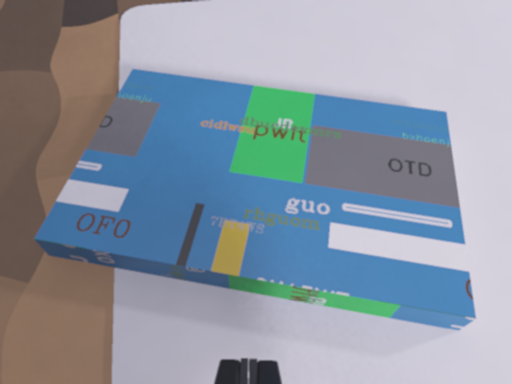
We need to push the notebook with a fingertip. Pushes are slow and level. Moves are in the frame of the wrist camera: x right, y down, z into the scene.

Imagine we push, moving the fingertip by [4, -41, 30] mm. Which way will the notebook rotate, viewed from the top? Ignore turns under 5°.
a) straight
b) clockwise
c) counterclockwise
a

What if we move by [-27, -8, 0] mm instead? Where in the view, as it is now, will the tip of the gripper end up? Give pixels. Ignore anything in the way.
[155, 347]

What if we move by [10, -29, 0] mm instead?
[282, 277]
